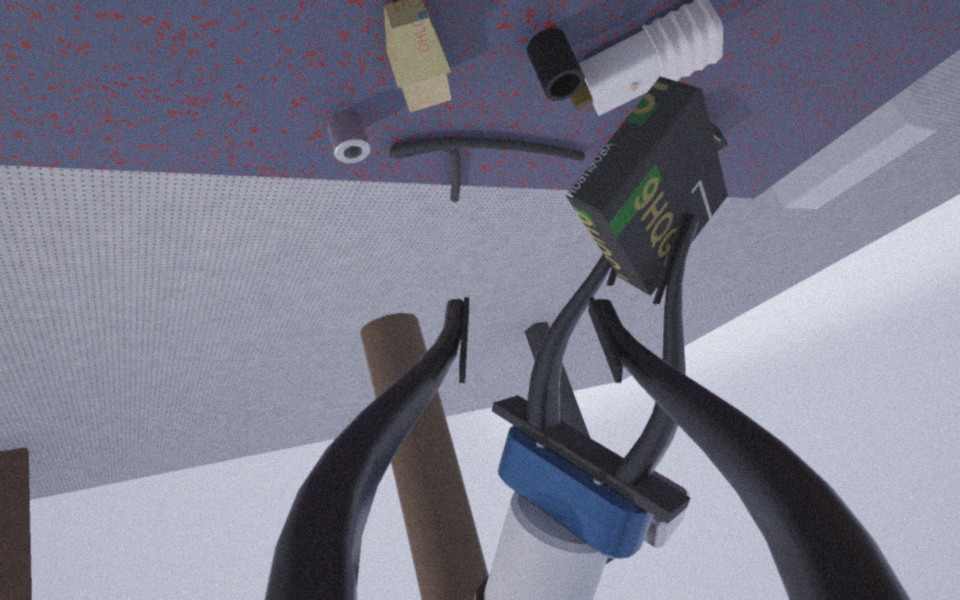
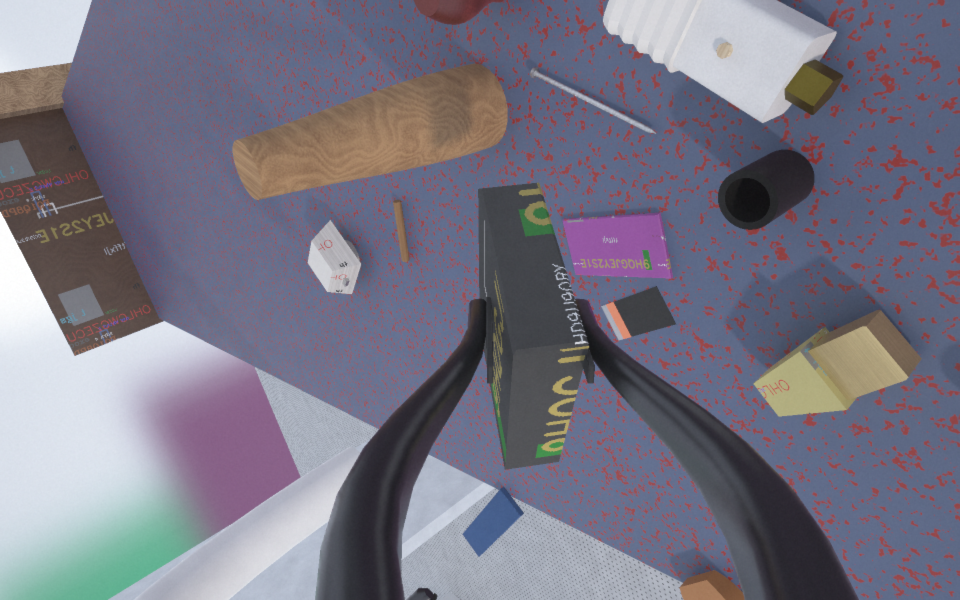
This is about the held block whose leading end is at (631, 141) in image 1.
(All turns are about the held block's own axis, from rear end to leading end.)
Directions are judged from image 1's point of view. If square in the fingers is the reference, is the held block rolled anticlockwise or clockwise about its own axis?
Clockwise
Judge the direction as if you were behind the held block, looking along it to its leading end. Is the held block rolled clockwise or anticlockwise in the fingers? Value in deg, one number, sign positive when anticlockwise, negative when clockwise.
+9
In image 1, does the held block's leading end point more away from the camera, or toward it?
Toward
